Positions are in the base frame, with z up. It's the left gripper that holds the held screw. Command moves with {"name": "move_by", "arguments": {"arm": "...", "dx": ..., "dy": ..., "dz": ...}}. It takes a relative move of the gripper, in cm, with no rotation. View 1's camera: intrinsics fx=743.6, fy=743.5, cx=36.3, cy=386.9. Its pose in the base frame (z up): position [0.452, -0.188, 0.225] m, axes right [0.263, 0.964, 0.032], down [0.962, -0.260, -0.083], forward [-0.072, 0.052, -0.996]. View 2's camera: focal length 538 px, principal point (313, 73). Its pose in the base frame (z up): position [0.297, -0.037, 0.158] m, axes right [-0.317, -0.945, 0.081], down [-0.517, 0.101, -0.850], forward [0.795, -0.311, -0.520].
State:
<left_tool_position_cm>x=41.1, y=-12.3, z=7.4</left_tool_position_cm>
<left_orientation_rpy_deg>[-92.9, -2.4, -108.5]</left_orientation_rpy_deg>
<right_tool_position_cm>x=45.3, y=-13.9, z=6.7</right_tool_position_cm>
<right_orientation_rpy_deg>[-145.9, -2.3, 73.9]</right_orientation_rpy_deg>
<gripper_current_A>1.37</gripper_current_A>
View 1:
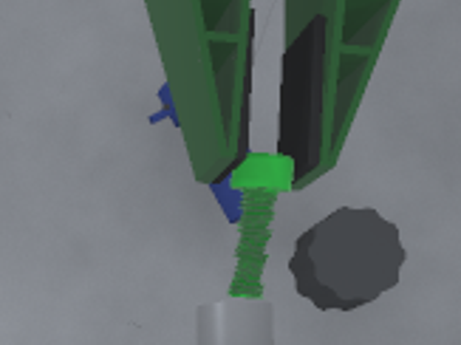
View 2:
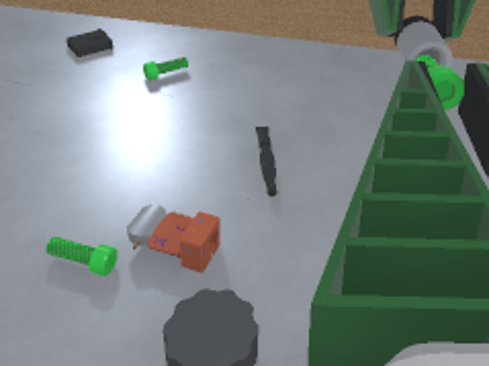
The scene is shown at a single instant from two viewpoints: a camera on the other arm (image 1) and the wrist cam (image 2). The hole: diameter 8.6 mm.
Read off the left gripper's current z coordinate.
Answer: 7.4
